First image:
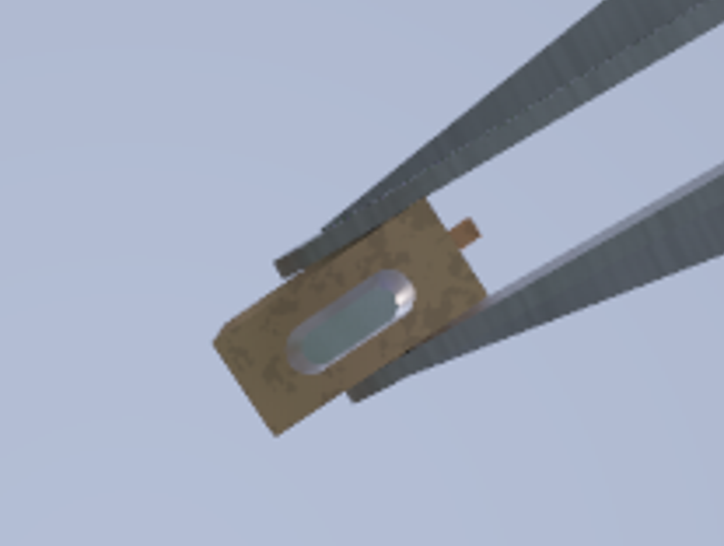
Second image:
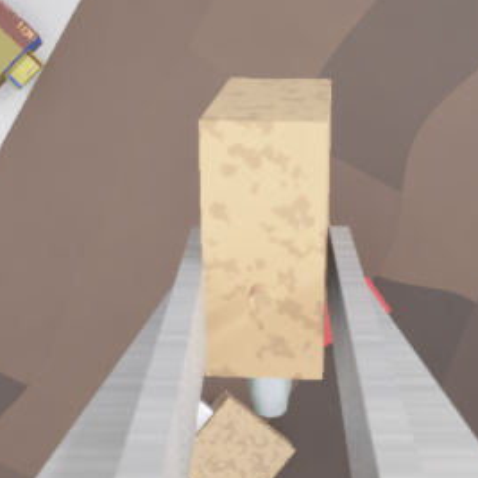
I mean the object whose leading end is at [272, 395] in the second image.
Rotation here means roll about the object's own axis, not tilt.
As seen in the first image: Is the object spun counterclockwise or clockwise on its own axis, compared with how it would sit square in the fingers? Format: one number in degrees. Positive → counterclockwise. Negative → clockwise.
4

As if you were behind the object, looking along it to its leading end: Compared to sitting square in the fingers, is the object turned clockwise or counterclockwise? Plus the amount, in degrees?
4° clockwise

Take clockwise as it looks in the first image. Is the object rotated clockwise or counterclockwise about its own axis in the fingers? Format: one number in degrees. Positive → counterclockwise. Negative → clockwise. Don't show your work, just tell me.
4
